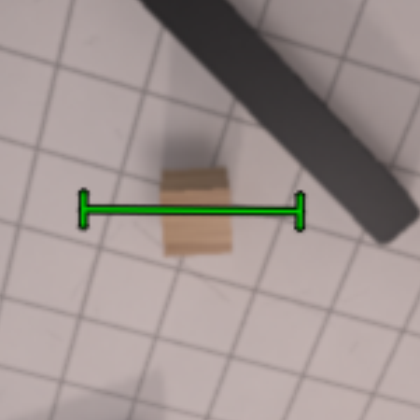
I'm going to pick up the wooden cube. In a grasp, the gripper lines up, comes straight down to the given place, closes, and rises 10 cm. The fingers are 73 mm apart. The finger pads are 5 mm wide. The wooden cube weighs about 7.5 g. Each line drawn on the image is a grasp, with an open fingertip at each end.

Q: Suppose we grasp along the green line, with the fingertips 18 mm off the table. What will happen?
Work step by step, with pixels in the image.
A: Open fingertips: (83, 209) and (300, 211)
Way in: clear.
The fingers overlap it by 5 mm from their tips.
Width at the pads: 23 mm
Once gripped, the pads press on it head-on.
Weight: about 7.5 g
Center of mass: (196, 210), 3 mm horizontally from the middle of where it's gripped
The pads can hold that.
Answer: It's held firmly, and lifts cleanly.
